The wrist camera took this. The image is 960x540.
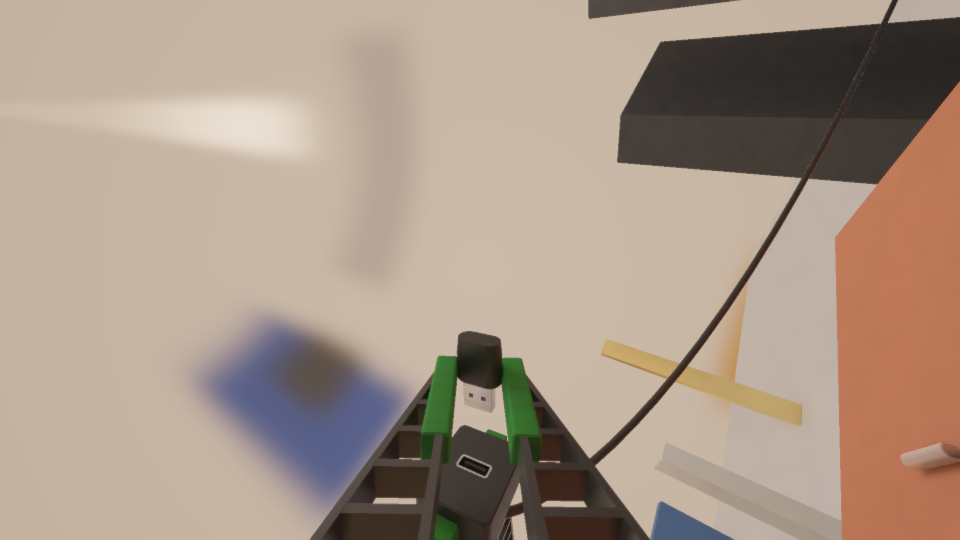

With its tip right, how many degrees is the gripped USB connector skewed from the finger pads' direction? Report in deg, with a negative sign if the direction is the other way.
2

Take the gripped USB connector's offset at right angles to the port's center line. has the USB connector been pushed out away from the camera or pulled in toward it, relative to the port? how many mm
pushed out away from the camera, 2.8 mm

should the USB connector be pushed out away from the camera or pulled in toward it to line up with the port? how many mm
pulled in toward the camera, 2.8 mm

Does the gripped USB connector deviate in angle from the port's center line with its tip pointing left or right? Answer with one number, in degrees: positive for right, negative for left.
2

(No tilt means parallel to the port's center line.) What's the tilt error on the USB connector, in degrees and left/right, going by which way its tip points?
2° right

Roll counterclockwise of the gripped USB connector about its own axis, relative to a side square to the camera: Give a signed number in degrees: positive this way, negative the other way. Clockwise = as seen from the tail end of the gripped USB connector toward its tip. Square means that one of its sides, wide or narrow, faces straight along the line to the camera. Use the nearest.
-26

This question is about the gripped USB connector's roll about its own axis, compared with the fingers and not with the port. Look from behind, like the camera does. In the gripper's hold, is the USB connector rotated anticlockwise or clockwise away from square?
It's rotated clockwise by 26 degrees.

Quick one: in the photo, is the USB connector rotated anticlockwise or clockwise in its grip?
It's rotated clockwise in its grip.

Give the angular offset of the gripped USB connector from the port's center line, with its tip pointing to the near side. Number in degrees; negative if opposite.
-1

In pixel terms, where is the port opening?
(474, 465)

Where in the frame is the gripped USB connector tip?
(479, 405)

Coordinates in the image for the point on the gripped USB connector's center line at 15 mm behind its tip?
(479, 373)

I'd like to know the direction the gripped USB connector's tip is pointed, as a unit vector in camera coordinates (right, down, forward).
[0.01, 0.96, 0.28]

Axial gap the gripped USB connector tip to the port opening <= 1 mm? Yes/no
No

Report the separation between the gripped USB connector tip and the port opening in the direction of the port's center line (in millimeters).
27.1

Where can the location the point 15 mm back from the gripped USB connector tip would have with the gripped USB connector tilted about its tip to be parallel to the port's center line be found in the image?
(481, 372)

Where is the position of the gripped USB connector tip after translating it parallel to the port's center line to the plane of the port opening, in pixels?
(477, 460)

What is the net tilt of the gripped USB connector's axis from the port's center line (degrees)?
3

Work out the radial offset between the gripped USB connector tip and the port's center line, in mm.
3.1
